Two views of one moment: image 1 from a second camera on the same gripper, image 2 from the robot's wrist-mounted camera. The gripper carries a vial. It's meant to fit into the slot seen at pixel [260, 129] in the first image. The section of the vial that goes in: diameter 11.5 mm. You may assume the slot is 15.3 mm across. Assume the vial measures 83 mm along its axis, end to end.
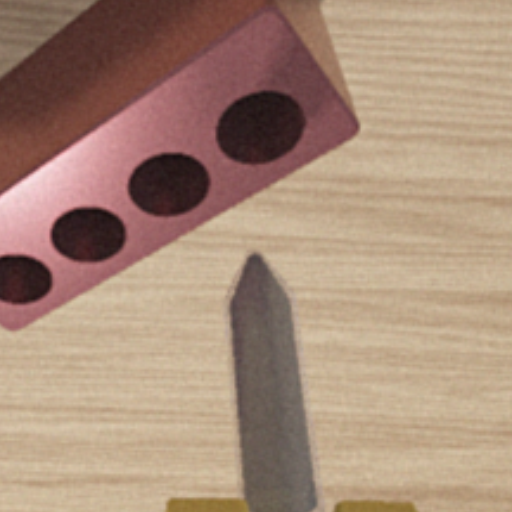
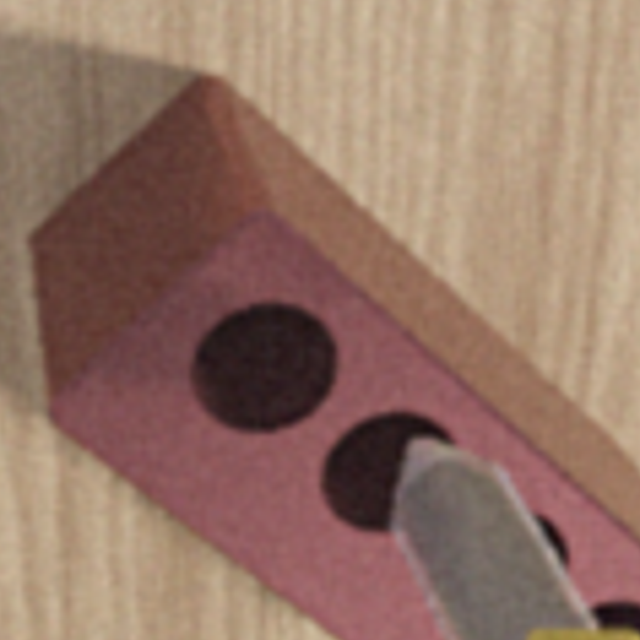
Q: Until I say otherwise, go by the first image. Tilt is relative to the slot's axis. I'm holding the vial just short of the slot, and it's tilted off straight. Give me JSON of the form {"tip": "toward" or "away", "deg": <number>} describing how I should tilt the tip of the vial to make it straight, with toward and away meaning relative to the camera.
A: {"tip": "away", "deg": 3}
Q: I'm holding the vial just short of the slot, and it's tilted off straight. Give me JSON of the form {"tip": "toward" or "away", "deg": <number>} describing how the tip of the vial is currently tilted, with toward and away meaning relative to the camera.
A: {"tip": "toward", "deg": 3}
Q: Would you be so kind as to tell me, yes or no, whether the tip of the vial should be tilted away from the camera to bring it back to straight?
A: Yes
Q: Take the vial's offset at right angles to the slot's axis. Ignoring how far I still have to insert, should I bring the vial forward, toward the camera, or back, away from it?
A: I should bring it forward.
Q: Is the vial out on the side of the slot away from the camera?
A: Yes
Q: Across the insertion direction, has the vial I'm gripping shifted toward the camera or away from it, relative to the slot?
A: It has shifted away from the camera.
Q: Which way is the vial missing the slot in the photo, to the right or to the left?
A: It's missing it to the left.
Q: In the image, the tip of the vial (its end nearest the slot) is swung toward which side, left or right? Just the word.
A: right
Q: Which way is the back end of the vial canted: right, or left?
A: It's canted left.
